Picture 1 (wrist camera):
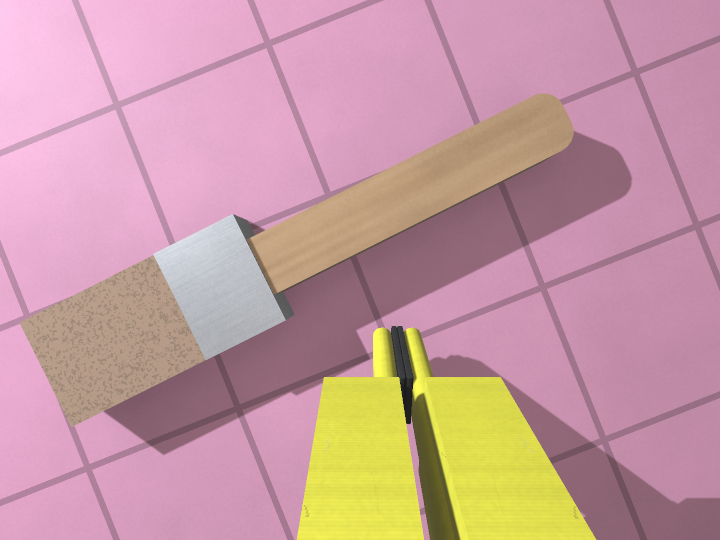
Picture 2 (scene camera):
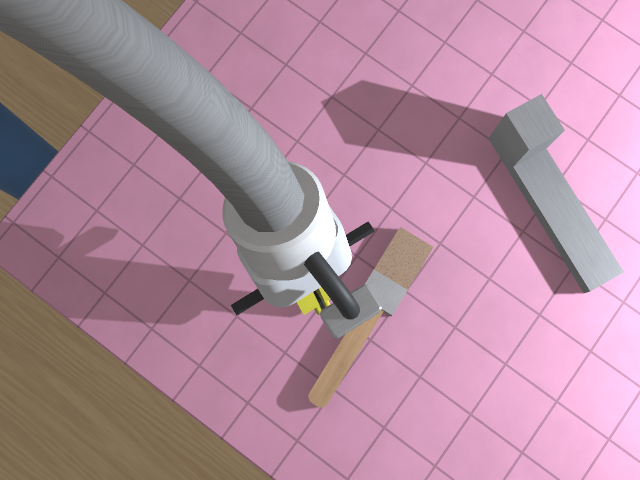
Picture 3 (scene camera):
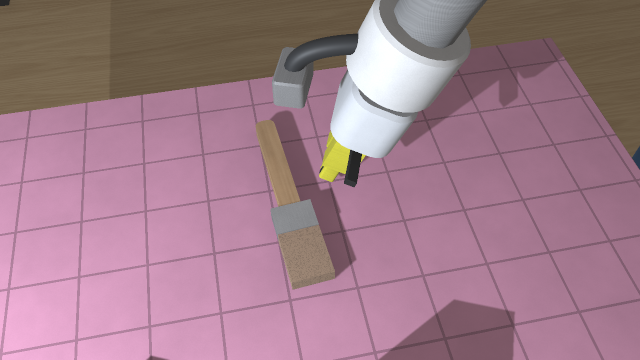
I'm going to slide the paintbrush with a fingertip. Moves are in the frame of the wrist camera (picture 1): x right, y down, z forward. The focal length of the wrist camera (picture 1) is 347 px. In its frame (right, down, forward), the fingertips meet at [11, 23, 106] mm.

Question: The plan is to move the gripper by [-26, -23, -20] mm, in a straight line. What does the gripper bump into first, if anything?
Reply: Nothing
